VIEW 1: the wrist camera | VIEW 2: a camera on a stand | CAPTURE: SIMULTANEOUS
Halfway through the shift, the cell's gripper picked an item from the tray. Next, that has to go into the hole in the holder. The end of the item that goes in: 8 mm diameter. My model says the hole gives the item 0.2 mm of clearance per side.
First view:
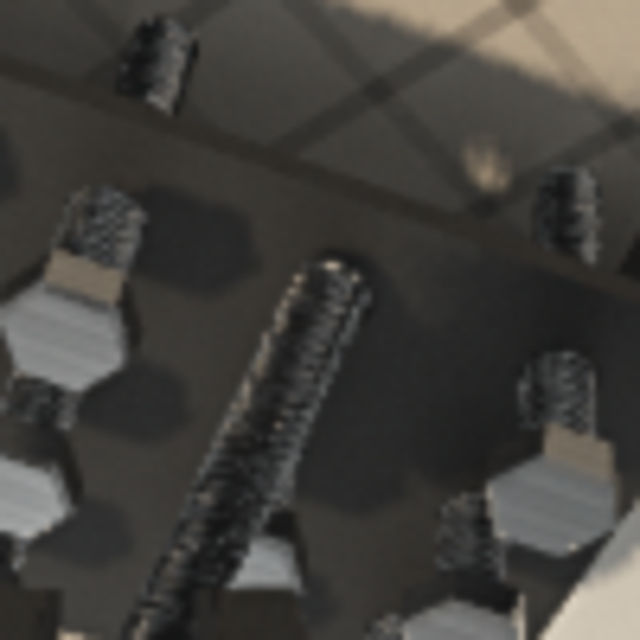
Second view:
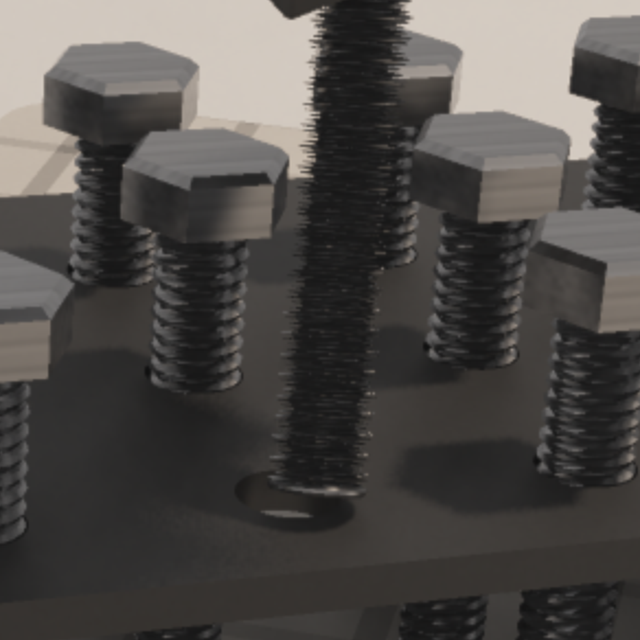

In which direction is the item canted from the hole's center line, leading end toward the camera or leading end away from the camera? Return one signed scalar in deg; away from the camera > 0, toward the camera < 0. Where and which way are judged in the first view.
-18
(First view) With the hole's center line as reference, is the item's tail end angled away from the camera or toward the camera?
away
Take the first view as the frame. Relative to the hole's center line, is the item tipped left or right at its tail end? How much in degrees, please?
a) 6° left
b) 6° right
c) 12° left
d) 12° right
c
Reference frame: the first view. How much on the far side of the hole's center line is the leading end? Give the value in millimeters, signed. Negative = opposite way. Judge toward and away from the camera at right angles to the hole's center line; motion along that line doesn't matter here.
-3.4
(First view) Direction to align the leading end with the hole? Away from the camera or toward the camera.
away
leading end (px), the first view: (335, 282)
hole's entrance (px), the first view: (336, 298)
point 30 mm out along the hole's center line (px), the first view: (296, 504)
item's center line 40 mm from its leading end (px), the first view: (174, 615)
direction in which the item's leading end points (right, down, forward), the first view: [0.42, -0.78, 0.46]
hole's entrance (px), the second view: (288, 493)
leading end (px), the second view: (316, 493)
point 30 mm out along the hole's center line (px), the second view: (316, 127)
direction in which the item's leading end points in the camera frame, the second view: [-0.09, 0.99, 0.08]
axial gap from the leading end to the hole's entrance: 1.5 mm
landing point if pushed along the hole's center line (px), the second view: (315, 510)
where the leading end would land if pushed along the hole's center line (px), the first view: (337, 273)
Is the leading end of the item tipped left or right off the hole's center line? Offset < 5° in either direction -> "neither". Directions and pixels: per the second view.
neither
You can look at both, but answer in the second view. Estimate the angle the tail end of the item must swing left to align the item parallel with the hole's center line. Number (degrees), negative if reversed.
1
